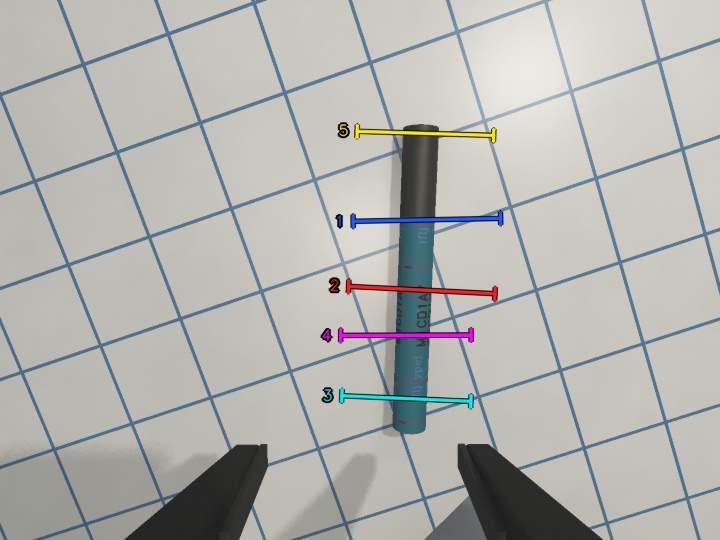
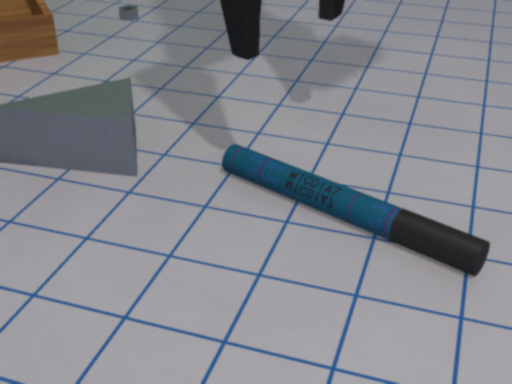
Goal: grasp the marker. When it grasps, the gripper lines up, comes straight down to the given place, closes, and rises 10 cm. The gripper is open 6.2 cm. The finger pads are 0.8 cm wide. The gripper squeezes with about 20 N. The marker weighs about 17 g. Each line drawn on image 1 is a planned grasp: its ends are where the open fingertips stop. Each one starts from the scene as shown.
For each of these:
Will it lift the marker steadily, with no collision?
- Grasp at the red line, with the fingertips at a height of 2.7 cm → No.
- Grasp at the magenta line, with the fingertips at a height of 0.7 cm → Yes.
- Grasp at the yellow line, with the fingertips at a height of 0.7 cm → Yes.
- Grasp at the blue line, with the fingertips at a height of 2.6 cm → No.
